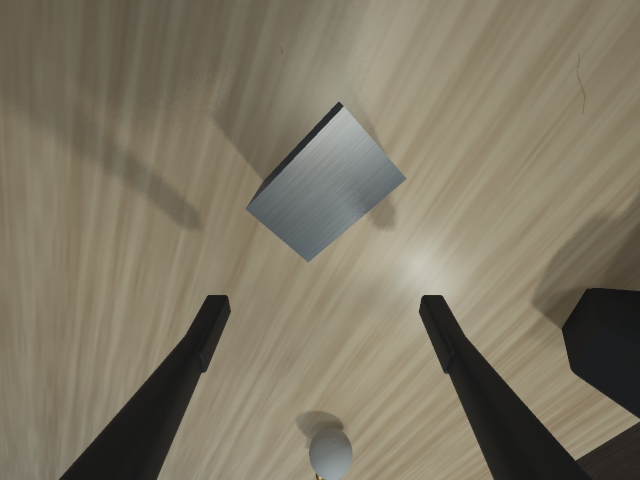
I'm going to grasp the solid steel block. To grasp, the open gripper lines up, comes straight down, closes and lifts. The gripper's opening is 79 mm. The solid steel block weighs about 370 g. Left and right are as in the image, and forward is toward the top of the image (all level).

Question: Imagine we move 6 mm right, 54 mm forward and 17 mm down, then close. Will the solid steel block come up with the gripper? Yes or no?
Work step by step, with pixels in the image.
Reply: Open fingertips: (239, 164) and (446, 163)
Their height above the table: 15 mm
Way in: clear.
The fingers overlap it by 18 mm from their tips.
Width at the pads: 40 mm
Once gripped, the pads press on it about 15° from head-on.
Weight: about 370 g
Center of mass: (323, 180), 8 mm horizontally from the middle of where it's gripped
The pads can hold that.
Answer: Yes
